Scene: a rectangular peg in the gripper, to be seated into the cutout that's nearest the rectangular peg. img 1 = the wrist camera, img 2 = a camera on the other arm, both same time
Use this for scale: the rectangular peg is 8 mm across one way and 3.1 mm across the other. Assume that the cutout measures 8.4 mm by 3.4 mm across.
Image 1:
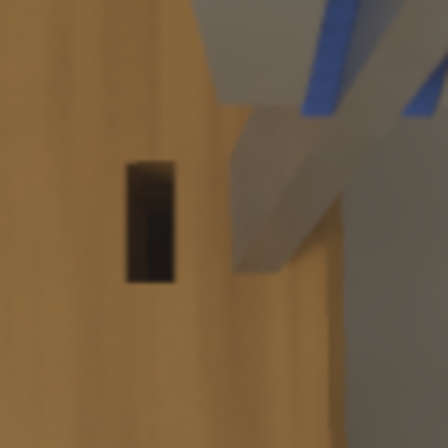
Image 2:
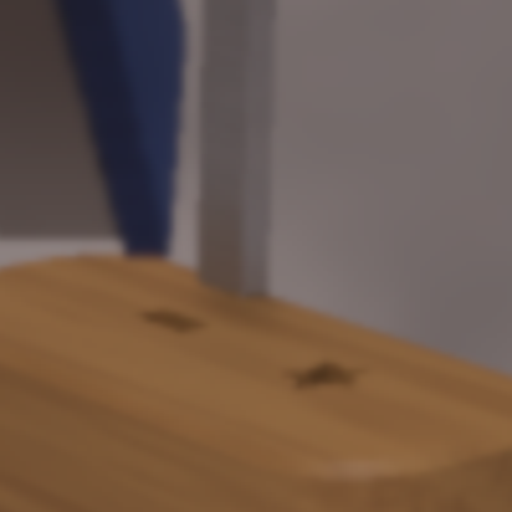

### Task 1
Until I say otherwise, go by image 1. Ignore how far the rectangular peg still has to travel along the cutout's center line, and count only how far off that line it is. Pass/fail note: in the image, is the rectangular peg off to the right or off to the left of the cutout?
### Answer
Off to the right
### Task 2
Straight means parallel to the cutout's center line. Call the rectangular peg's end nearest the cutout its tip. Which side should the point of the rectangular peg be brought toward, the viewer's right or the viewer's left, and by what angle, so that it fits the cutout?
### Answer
The viewer's right, 7°
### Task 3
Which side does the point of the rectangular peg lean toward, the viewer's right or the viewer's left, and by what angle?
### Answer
The viewer's left, 7°
